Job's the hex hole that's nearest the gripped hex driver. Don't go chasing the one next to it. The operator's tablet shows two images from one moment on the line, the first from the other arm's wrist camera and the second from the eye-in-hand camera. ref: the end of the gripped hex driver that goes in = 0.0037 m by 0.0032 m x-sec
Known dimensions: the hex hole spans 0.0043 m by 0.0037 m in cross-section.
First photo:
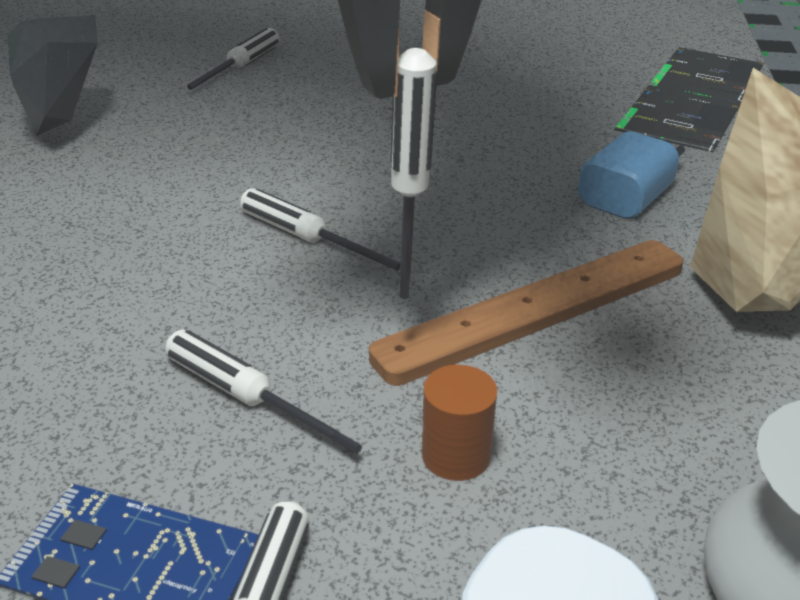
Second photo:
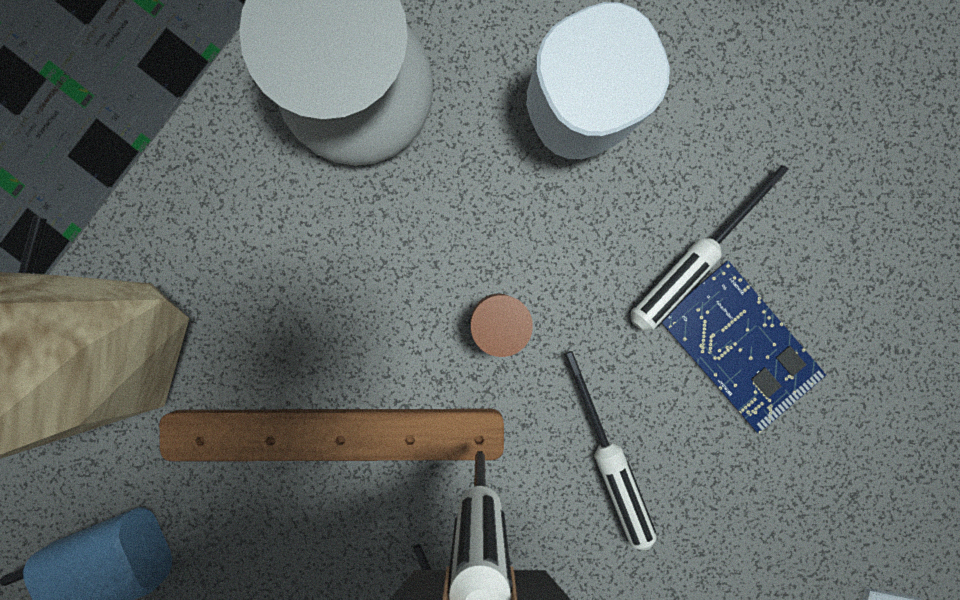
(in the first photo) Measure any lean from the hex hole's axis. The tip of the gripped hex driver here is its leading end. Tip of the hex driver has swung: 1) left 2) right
1
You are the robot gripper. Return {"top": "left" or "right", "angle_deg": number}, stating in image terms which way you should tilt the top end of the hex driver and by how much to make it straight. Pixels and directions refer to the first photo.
{"top": "left", "angle_deg": 2}
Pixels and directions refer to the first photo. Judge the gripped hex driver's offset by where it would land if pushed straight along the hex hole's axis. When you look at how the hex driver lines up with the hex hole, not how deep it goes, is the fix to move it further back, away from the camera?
Yes
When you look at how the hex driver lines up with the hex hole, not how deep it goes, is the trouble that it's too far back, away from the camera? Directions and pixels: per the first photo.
No
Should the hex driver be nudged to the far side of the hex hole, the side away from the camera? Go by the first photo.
Yes
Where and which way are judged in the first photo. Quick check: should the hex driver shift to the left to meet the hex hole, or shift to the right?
It should shift to the left.
